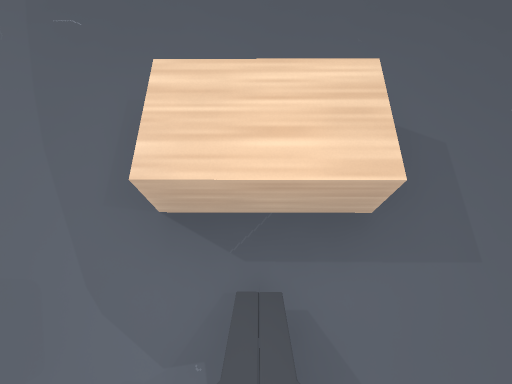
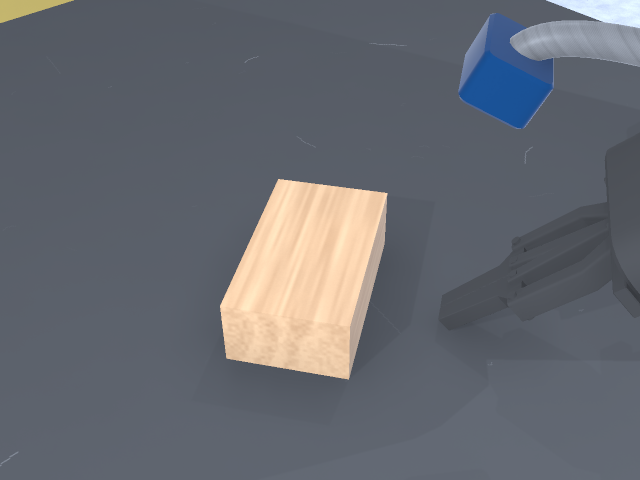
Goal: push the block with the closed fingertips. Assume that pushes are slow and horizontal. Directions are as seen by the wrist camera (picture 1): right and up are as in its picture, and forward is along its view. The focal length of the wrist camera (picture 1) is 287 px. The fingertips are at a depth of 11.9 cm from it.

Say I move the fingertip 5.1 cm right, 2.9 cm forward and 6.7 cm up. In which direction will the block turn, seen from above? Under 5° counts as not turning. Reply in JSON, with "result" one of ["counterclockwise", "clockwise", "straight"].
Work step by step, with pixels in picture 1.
The push goes from (259, 300) to (356, 148).
In picture 1, it goes mostly up.
The center of mass is at (265, 138). Projected to the push's height, it's at (265, 151).
The push's line passes right of the center of mass.
Pushing up, right of the center of mass, turns it counterclockwise.
Answer: {"result": "counterclockwise"}
